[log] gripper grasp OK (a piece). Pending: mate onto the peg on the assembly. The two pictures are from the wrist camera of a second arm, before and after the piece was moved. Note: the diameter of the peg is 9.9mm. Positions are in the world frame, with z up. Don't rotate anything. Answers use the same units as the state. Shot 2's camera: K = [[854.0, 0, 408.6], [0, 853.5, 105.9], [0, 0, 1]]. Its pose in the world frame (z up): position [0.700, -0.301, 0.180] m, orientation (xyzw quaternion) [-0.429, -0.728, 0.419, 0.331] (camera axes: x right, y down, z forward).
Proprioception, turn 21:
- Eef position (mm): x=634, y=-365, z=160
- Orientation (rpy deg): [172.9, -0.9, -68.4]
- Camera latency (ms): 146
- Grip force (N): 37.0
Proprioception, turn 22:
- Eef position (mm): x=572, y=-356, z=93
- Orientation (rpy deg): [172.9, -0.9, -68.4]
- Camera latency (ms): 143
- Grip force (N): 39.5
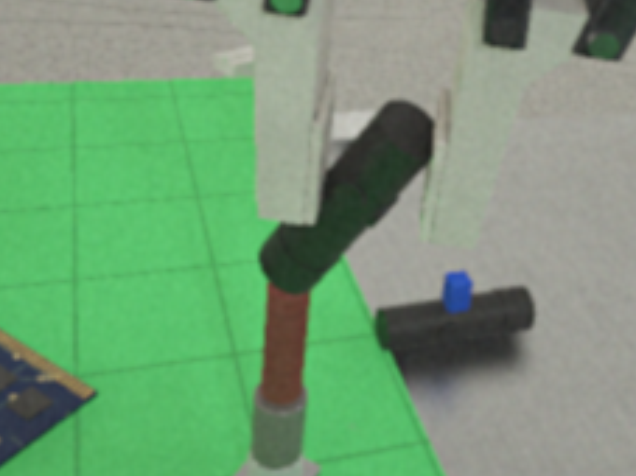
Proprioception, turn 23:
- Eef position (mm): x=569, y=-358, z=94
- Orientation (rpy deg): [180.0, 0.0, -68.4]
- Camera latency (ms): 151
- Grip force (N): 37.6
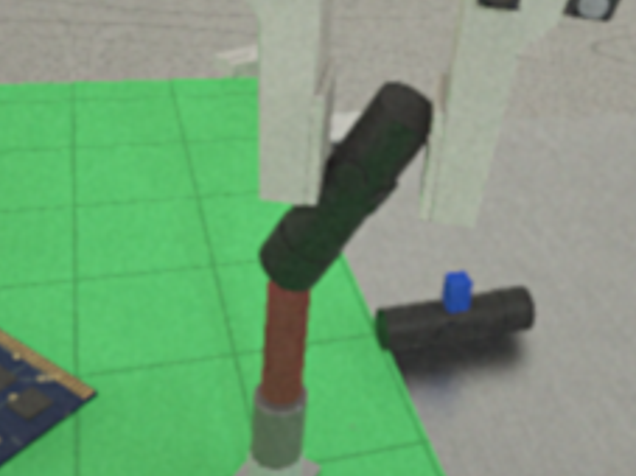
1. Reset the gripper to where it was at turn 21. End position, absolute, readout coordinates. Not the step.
x=634, y=-365, z=160
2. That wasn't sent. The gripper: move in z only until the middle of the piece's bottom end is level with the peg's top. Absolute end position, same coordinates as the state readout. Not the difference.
x=569, y=-358, z=88
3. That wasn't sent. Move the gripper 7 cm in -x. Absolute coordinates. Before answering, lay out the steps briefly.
Now at x=569, y=-358, z=94
Move by x=-70, y=0, z=0
x: 569 - 70 = 499
y: -358 + 0 = -358
z: 94 + 0 = 94
Answer: x=499, y=-358, z=94
